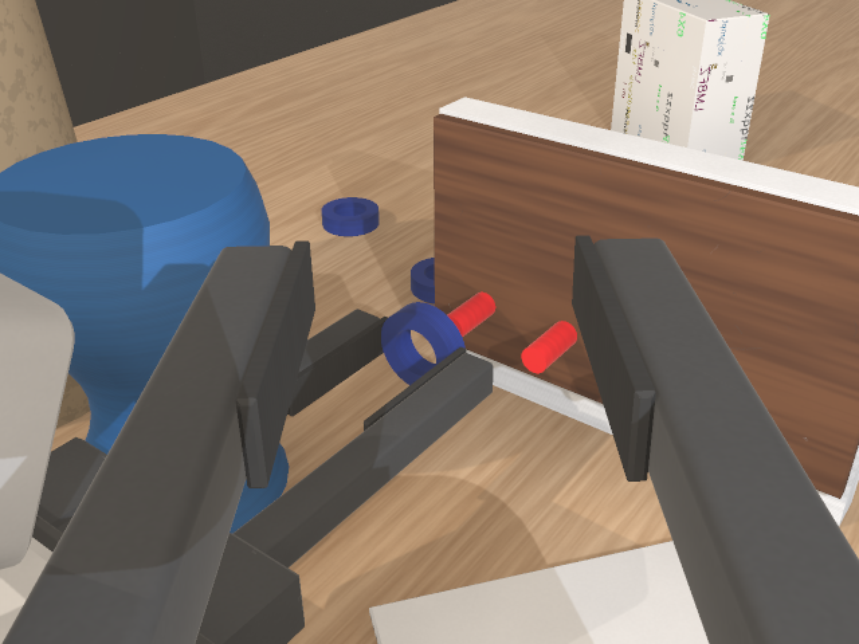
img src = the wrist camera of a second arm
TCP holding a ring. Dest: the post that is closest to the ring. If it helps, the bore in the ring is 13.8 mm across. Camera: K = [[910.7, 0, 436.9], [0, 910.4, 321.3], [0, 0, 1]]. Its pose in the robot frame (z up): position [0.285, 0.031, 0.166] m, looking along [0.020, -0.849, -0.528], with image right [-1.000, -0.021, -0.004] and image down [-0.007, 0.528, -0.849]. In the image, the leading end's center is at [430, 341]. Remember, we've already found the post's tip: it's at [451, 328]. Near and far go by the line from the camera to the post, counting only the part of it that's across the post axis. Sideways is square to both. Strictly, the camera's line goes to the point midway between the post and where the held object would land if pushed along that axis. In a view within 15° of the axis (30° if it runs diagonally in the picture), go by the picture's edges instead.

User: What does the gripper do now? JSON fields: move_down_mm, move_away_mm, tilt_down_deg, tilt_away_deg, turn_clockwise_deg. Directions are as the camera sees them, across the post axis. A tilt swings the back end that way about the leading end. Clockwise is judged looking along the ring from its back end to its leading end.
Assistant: {"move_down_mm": 0.5, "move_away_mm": -0.3, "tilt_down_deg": 0, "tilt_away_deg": 0, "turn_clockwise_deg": 0}
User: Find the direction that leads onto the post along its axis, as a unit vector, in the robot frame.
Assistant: [-0.58, -0.81, 0.00]
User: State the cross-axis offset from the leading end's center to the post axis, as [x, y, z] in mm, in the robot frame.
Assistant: [-0.4, 0.3, -0.1]
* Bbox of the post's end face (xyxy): [440, 316, 462, 340]
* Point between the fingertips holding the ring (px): [425, 346]
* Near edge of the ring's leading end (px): [455, 323]
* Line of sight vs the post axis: 47°
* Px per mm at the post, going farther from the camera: 2.5
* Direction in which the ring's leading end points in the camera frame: [0.59, -0.43, 0.68]
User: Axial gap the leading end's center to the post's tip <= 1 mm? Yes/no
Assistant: No
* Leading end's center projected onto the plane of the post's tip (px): [449, 327]
